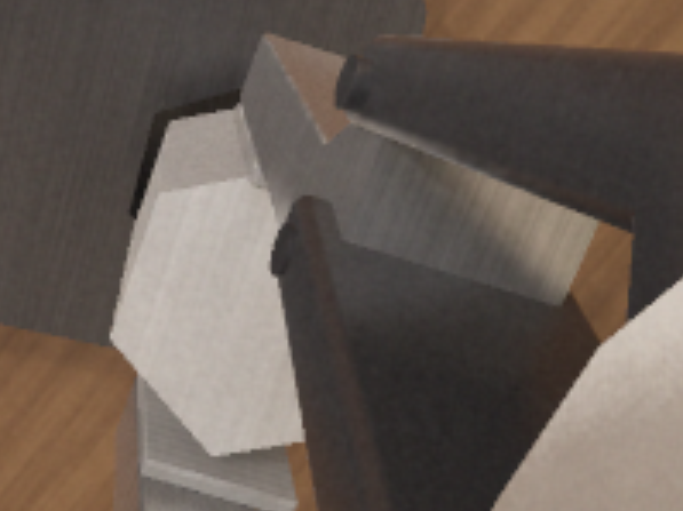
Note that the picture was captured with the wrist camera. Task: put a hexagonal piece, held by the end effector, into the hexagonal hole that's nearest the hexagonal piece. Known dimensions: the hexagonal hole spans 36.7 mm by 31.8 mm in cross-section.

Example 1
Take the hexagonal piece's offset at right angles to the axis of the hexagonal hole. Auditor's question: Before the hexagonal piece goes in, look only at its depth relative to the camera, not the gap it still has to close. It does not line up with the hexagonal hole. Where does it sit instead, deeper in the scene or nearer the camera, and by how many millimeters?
Nearer the camera, 1.5 mm

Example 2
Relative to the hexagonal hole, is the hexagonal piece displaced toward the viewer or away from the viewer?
Toward the viewer

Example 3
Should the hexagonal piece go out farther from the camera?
Yes

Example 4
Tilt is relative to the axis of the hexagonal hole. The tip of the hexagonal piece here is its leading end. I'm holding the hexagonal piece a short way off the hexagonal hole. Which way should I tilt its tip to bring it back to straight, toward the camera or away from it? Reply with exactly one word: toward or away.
toward

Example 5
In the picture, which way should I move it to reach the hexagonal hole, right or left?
left

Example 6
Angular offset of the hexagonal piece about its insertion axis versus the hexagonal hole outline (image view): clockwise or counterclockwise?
clockwise

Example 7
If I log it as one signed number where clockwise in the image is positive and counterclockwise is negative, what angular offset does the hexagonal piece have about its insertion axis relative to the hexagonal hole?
5°

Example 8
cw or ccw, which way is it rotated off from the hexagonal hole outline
cw
